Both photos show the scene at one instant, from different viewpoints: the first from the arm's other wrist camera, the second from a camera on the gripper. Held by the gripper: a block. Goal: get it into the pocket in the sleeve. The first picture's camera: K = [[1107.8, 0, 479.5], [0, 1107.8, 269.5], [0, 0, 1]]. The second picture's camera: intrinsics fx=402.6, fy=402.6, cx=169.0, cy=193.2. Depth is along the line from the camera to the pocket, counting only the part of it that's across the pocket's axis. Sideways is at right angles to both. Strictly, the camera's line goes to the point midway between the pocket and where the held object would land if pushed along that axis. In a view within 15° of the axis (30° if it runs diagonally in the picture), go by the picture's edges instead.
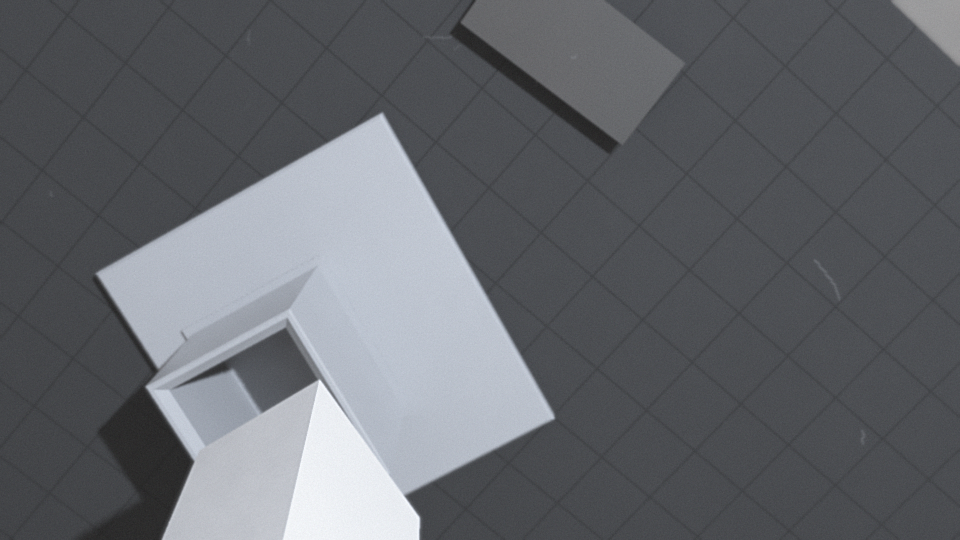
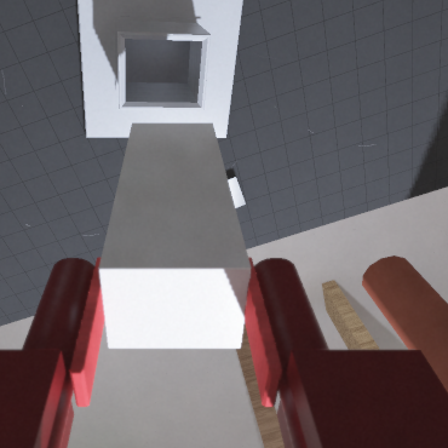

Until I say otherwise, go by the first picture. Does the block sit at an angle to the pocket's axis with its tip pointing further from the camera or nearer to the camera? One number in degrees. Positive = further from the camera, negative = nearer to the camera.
-3
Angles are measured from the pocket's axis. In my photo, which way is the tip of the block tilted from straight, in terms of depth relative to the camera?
Toward the camera
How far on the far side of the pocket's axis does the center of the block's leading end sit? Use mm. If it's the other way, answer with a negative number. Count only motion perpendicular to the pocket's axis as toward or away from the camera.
-15
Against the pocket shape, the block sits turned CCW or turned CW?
CCW
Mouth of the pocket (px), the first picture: [268, 431]
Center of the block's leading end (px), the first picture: [311, 484]
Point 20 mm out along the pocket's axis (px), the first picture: [249, 470]
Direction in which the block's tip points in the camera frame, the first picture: [-0.05, -0.31, 0.95]
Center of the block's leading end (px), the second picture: [172, 151]
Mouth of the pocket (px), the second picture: [163, 73]
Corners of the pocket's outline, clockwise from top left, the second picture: [124, 39], [203, 41], [198, 103], [125, 102]
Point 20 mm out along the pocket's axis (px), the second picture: [167, 84]
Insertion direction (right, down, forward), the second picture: [-0.10, -0.50, 0.86]
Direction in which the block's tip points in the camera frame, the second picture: [0.00, -0.50, 0.86]
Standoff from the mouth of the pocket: 47 mm
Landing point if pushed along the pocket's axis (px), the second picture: [162, 112]
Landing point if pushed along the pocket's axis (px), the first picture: [345, 389]
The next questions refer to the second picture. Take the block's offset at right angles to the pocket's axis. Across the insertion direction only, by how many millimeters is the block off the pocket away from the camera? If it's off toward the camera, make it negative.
+18 mm
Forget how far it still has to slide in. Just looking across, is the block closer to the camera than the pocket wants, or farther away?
farther away
